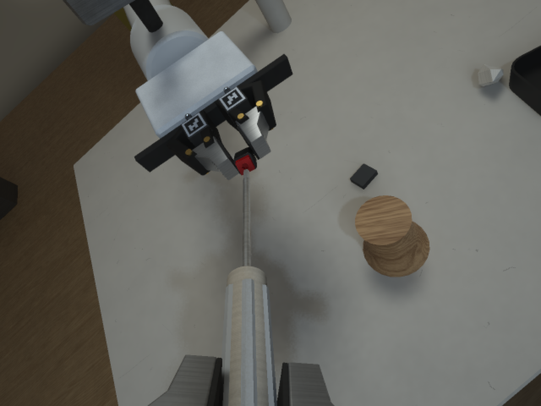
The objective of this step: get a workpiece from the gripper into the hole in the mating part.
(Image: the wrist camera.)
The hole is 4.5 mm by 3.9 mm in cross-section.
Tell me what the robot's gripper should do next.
Tilt the workpiece's back end 15° toward the top of the picture, pivoting on its tip. Turn it 8° anticlockwise, as seen from its back end. Move the workpiece 0.0009 m to the left and 0.0018 m toward the top of the picture. Then guide it straight in.
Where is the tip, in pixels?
(246,171)
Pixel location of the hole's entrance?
(245,166)
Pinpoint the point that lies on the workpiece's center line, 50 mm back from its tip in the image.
(246,222)
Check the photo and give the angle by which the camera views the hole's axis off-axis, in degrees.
15°
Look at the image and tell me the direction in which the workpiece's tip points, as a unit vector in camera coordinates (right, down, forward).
[-0.06, -0.59, 0.81]
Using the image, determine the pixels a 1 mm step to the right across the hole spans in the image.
1.6
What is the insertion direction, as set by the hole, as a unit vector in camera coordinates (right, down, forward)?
[-0.06, -0.36, 0.93]
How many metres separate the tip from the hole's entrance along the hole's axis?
Hard to tell when looking along the axis: about 0.0000 to 0.0150 m. A look from the side would help.
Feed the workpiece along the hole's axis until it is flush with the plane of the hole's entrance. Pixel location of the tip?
(246,169)
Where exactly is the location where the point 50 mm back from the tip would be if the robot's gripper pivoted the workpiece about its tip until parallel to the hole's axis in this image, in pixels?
(245,199)
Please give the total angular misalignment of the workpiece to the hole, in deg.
15°
